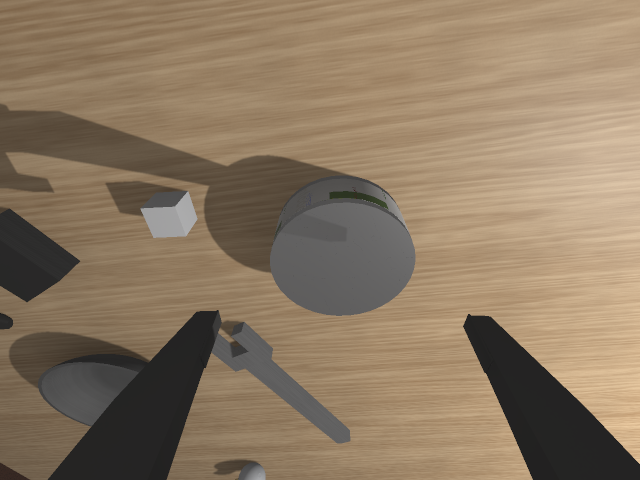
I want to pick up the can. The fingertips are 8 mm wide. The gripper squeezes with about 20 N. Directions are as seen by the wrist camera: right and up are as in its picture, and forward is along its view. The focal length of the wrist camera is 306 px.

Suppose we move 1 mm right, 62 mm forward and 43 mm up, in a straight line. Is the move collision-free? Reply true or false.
true
